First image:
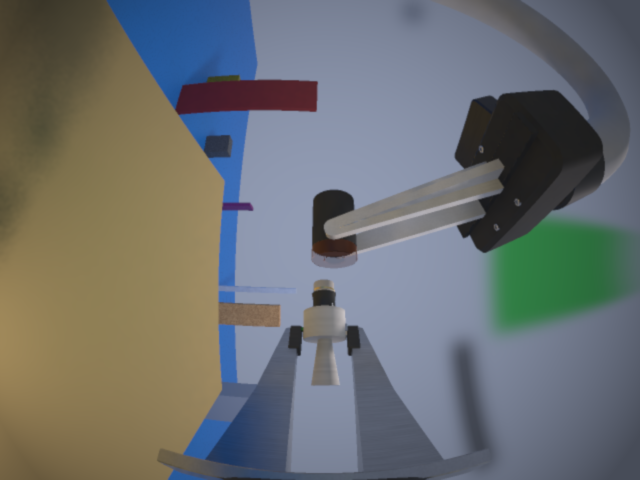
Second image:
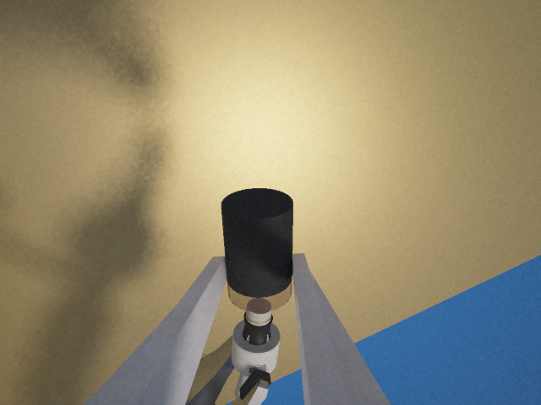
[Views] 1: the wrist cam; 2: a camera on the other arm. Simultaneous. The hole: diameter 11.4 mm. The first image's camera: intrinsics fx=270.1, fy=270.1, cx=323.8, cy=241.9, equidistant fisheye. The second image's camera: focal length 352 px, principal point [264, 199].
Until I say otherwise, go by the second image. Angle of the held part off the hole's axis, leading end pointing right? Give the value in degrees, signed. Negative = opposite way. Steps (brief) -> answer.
Leading end at [259, 305]
30 mm back along its center line: [254, 355]
If it were straight, that would be at [261, 354]
The difference has a component of 6.5 px left
At about 2.1 px/mm, that's 6.5 / 2.1 = 3.1 mm
Its tail end leans asin(3.1 / 30) = 6° that way, so its leading end points right
So: 6
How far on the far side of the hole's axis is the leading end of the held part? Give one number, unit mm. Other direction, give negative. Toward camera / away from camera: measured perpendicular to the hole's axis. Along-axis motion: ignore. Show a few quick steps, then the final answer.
The second image: leading end at [259, 305], hole at [260, 290]
The first image: leading end at [323, 283], hole at [334, 260]
Let g be the gap along the axis, d the offset away from the second image's camera, and s the offset to the right in the second image
s ≈ -0.4 mm
In the second image it looks 6.4 mm out along the axis: 0.77 g - 0.64 d = 6.4
In the first image it looks -6.1 mm across the axis (right is positive): -1.0 d + 0.04 s = -6.1
Solving: g = 13.4 mm, d = 6.1 mm
So: 6.1
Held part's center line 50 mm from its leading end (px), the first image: [325, 375]
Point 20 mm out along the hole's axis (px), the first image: [335, 294]
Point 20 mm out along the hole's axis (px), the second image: [261, 327]
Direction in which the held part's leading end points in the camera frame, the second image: [0.08, -0.91, -0.40]
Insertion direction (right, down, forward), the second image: [-0.02, -0.91, -0.42]
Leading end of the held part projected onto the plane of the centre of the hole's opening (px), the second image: [258, 281]
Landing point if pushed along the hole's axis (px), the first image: [323, 260]
